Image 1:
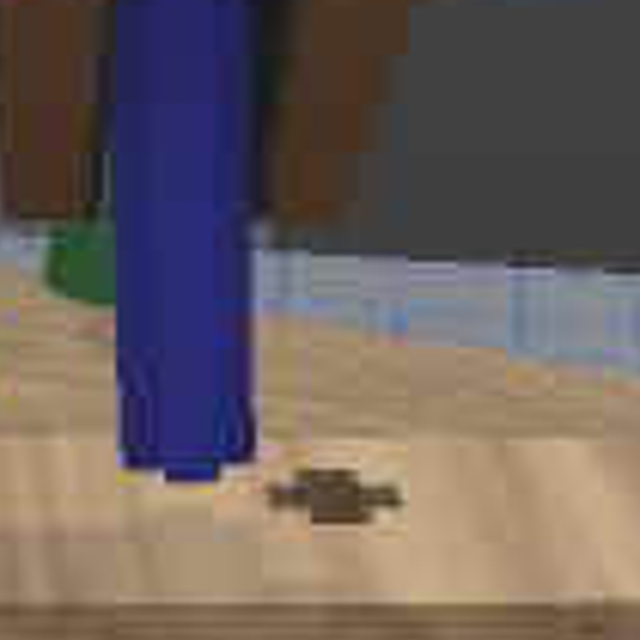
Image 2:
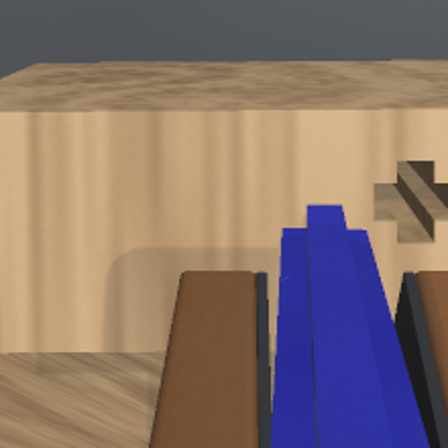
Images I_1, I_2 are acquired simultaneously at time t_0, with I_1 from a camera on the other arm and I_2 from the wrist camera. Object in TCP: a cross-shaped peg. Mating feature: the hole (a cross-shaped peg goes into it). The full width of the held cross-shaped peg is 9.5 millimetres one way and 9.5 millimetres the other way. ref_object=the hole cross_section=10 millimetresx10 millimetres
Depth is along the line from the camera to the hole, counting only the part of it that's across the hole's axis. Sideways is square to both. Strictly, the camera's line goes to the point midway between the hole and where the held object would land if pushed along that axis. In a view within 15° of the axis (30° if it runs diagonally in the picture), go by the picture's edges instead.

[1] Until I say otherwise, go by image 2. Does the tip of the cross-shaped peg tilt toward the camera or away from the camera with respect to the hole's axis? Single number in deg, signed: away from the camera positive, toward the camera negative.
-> 2

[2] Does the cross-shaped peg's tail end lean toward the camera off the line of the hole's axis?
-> Yes

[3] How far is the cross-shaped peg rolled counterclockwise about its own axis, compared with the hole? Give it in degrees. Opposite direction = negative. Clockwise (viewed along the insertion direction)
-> 0

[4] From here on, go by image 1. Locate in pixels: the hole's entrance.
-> (333, 496)

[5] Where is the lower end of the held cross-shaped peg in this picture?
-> (187, 460)

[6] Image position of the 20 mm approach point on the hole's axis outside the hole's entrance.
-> (351, 241)

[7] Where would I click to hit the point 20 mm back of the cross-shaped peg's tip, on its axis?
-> (179, 197)

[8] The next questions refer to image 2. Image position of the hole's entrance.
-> (415, 202)

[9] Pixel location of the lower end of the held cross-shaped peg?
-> (323, 244)

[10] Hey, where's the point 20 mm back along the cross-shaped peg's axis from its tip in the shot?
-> (333, 327)

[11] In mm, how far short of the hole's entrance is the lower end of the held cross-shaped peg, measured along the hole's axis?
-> 4.4 mm

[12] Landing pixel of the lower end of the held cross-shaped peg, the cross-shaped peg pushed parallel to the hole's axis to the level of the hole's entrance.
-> (319, 231)

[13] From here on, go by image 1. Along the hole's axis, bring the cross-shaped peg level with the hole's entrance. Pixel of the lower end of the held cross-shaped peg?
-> (184, 515)
